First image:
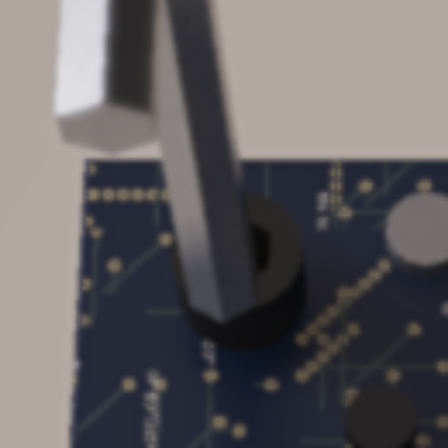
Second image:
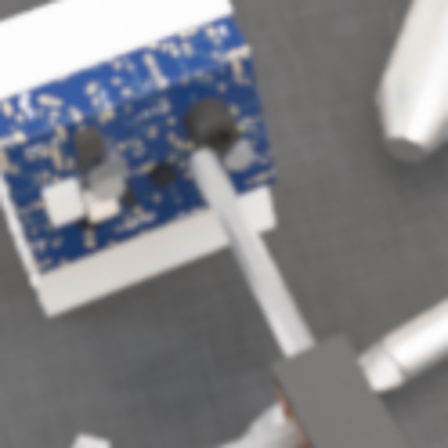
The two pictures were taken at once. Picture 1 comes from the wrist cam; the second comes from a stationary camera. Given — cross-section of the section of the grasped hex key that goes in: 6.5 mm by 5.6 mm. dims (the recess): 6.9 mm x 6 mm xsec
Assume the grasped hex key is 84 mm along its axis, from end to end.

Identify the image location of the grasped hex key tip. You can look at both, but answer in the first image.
(224, 290)

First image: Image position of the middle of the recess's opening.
(236, 249)

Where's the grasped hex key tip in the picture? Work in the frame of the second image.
(201, 158)

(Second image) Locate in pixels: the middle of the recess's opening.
(218, 140)

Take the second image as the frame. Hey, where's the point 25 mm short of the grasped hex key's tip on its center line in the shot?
(239, 232)

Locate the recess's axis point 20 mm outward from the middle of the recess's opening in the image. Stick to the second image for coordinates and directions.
(249, 198)

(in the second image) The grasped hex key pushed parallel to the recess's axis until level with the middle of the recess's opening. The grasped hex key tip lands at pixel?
(195, 147)

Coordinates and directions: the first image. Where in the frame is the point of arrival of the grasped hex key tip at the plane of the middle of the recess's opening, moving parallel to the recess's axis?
(227, 308)

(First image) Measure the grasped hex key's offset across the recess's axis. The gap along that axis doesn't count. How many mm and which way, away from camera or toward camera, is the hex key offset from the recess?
5.6 mm toward the camera.

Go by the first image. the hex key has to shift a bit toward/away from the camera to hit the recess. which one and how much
away, 5.6 mm

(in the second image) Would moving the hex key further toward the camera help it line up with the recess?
No

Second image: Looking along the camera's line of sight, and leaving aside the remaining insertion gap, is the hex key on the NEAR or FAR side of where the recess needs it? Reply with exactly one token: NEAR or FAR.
NEAR
